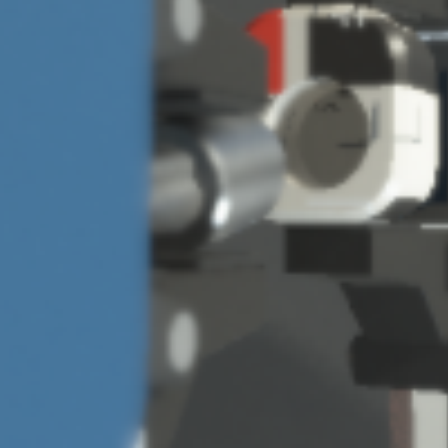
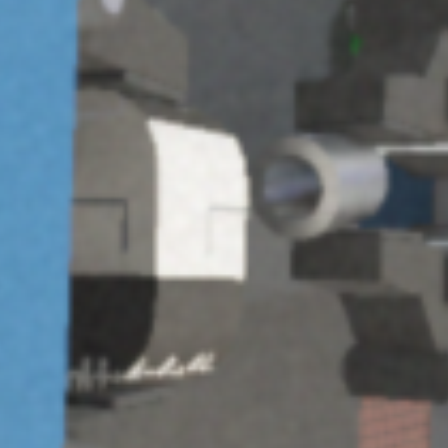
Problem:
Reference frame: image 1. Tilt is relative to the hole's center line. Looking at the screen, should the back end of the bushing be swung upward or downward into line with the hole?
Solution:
upward

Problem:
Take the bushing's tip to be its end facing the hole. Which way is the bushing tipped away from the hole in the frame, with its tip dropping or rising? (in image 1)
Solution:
rising

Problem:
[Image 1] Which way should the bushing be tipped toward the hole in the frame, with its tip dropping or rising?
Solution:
dropping

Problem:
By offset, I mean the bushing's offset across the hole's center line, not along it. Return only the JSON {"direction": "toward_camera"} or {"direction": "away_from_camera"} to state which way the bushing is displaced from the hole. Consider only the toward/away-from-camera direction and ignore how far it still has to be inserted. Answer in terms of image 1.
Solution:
{"direction": "toward_camera"}

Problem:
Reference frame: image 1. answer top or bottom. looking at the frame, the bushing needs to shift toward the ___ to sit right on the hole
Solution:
top
